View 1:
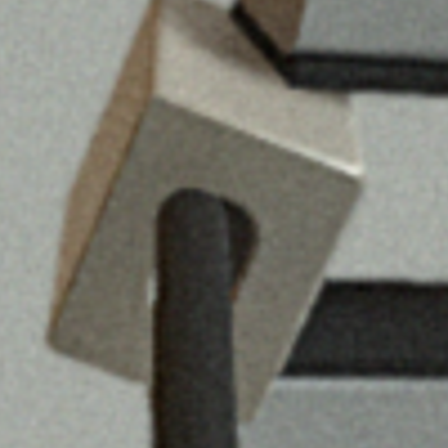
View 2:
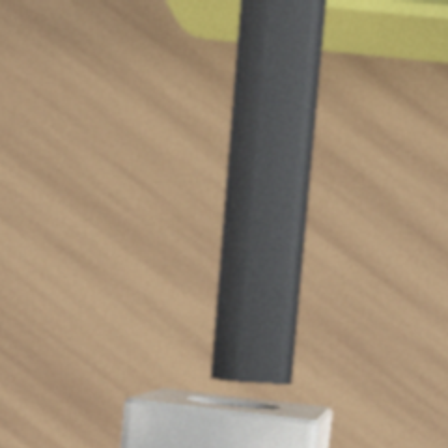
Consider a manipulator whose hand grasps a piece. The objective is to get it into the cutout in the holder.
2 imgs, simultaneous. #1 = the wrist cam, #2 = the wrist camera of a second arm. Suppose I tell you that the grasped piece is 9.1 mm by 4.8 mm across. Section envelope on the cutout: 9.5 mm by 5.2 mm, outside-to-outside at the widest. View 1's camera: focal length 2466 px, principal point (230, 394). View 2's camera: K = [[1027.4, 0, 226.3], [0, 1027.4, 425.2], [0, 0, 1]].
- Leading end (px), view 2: (251, 380)
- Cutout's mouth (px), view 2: (233, 402)
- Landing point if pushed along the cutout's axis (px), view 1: (193, 238)

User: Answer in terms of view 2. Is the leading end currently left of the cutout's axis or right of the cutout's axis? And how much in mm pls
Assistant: 1.7 mm right

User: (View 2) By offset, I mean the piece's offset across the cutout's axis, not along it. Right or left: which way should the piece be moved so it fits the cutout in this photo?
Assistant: left
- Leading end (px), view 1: (193, 251)

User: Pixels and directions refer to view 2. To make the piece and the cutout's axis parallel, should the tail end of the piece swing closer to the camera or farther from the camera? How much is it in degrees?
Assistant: 1 deg farther
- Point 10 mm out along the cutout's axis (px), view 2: (242, 310)
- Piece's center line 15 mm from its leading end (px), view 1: (194, 343)
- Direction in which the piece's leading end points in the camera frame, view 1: [-0.02, -0.43, 0.90]
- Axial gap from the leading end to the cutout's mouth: 2.5 mm

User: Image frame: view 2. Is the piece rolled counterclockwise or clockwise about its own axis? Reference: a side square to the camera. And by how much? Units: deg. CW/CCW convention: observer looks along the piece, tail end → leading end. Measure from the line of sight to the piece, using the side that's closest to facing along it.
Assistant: 17 deg counterclockwise
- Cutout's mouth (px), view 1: (203, 264)
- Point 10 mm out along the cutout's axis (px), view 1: (203, 320)

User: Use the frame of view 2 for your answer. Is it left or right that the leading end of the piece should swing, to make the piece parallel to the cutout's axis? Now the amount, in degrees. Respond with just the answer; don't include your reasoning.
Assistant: 1 deg left

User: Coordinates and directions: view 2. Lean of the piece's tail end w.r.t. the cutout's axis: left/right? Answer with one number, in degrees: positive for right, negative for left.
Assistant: -1

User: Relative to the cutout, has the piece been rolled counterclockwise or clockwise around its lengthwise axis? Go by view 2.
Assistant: Counterclockwise

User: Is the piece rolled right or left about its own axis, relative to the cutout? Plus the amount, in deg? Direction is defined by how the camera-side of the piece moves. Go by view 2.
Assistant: 26 deg right

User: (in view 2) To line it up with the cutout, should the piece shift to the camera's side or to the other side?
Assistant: the camera's side

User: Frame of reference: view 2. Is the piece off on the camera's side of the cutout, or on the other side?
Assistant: the other side
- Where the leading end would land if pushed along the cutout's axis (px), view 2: (248, 403)
